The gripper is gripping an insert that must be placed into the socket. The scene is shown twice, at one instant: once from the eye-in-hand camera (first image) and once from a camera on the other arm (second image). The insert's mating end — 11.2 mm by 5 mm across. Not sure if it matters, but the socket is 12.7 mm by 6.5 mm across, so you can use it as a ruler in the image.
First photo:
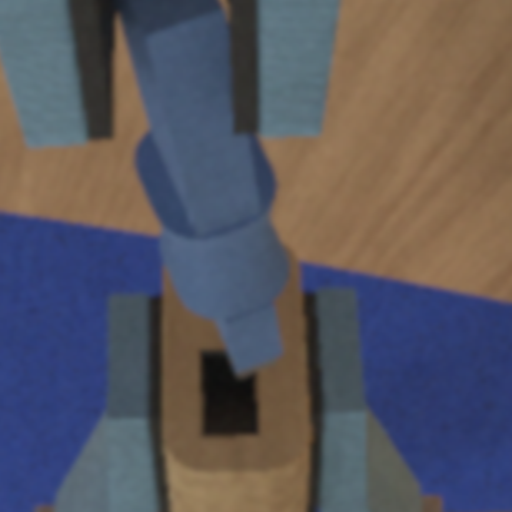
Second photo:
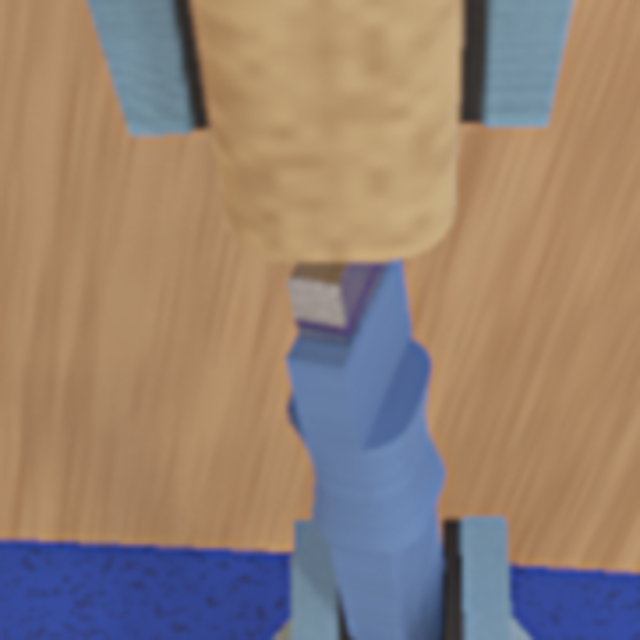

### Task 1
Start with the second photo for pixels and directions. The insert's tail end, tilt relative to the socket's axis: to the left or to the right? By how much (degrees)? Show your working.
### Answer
Tip at [333, 241]
50 mm back along its center line: [389, 555]
If it were straight, that would be at [350, 506]
The difference has a component of 36.1 px to the right
At about 8.68 px/mm, that's 36.1 / 8.68 = 4.2 mm
Its tail end leans asin(4.2 / 50) = 5° that way, so its tip points to the left
Answer: right, 5°

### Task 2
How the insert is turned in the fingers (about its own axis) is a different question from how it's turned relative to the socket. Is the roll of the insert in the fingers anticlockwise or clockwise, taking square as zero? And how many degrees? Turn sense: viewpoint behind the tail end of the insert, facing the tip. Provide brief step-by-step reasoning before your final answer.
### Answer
Across its tip, its midline runs from [308, 237] to [358, 245]
Square in the fingers, that would run from [307, 243] to [359, 239]
So it's rolled about 19° anticlockwise
Answer: anticlockwise, 19°

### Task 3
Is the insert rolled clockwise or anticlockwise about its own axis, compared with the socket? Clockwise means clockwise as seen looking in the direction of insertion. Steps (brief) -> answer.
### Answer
Across its tip, its midline runs from [308, 237] to [358, 245]
Matched to the socket, that would run from [307, 243] to [359, 239]
So it's rolled about 19° anticlockwise
Answer: anticlockwise

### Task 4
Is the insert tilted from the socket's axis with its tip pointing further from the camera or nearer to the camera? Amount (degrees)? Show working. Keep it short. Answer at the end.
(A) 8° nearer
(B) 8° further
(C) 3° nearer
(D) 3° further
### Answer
Tip at [333, 241]
50 mm back along its center line: [389, 555]
If it were straight, that would be at [350, 506]
The difference has a component of 53.7 px nearer to the camera
At about 7.65 px/mm, that's 53.7 / 7.65 = 7.0 mm
Its tail end leans asin(7.0 / 50) = 8° that way, so its tip points further from the camera
Answer: B

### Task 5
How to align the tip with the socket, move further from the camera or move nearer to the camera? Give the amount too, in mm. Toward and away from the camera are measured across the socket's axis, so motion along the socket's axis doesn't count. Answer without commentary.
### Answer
nearer, 0.1 mm
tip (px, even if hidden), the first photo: [242, 335]
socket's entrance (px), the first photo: [229, 391]
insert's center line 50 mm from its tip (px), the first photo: [189, 105]
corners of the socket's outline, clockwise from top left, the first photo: [203, 352], [252, 350], [255, 432], [205, 433]
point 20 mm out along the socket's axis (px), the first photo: [225, 302]
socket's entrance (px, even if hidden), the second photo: [349, 149]
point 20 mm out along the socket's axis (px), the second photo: [356, 288]
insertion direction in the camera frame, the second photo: [-0.02, -0.37, -0.93]
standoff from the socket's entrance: 12.7 mm
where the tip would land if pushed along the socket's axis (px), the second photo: [327, 149]
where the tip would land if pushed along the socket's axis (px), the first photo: [243, 390]
